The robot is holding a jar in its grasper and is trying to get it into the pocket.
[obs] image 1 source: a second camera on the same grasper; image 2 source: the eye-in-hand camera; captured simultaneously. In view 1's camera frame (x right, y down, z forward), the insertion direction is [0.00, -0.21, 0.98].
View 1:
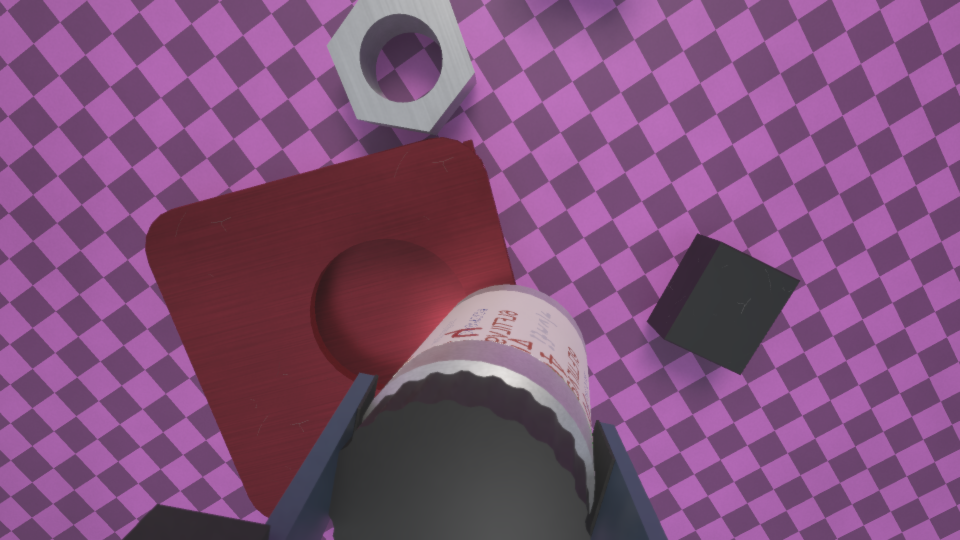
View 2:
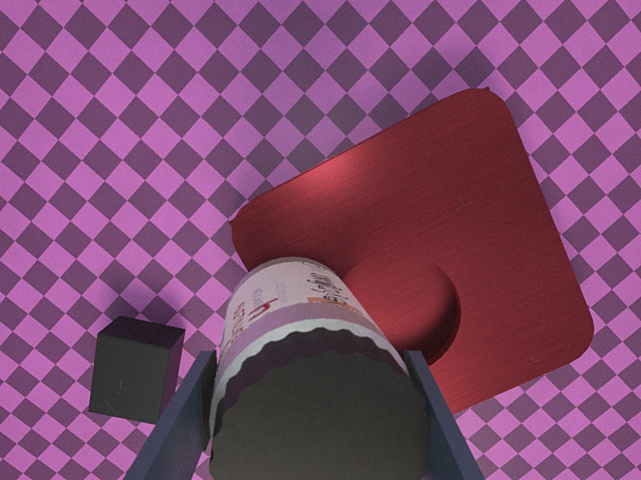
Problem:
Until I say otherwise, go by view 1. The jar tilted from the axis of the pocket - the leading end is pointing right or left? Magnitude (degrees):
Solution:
right, 10 degrees
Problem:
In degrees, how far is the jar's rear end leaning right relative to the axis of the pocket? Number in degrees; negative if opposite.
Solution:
-10
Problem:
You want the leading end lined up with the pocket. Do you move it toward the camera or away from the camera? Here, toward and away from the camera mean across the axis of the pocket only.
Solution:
toward
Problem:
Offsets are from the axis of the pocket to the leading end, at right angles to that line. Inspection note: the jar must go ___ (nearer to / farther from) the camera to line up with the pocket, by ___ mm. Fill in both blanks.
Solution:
Nearer to, 1.5 mm
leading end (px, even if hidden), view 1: (510, 355)
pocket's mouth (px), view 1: (389, 317)
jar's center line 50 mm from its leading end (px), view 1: (482, 436)
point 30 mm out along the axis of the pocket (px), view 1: (367, 352)
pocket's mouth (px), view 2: (394, 316)
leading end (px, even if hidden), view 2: (290, 316)
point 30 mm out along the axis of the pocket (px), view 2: (411, 352)
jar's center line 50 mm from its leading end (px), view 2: (307, 384)
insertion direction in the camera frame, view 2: [0.00, -0.21, 0.98]
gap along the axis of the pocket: 5.1 mm
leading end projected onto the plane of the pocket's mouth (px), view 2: (291, 311)
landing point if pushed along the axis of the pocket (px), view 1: (510, 349)
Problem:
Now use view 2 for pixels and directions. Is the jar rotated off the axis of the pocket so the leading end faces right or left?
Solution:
left
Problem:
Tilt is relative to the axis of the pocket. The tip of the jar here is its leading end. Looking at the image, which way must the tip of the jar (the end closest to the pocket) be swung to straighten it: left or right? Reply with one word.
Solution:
right
